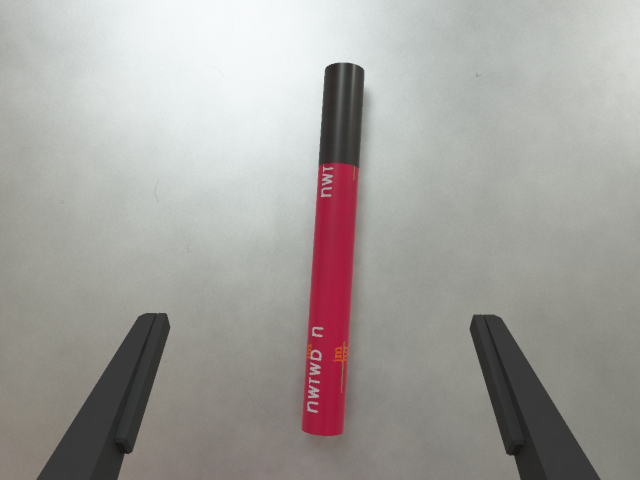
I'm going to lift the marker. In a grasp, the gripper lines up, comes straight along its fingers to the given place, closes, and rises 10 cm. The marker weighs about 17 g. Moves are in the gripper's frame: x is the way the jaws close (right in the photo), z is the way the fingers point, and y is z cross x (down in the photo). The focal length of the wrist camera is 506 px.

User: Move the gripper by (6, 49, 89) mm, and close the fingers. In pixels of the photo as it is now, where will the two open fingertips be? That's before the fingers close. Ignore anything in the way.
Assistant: (262, 235) and (411, 235)

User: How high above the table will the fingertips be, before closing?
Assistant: 8 mm

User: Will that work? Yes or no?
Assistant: Yes
